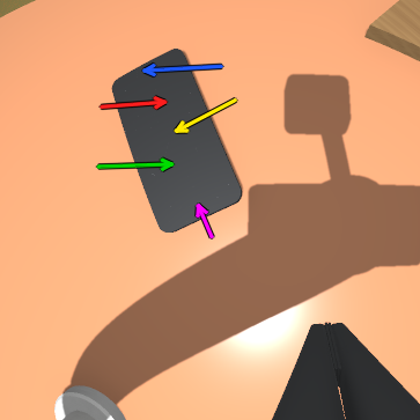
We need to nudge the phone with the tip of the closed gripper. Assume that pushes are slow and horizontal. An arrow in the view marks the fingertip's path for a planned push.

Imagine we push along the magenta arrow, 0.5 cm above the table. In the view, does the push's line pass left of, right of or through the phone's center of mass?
Through it

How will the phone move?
It slides along with almost no turn.
